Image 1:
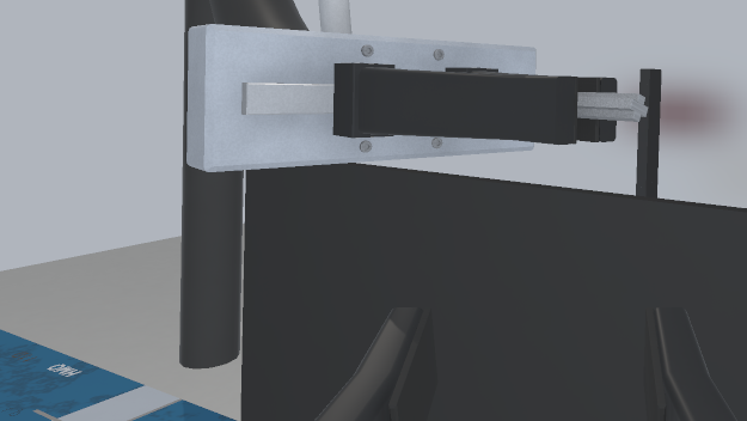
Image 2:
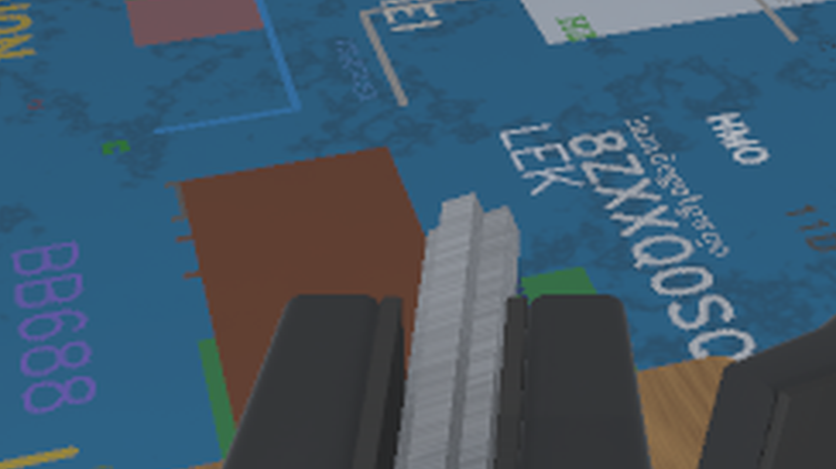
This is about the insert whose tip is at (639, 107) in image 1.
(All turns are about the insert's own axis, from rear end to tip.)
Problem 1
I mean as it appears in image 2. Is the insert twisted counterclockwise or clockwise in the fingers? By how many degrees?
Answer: 20° counterclockwise
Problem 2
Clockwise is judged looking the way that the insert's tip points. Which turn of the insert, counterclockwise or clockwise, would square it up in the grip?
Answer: clockwise
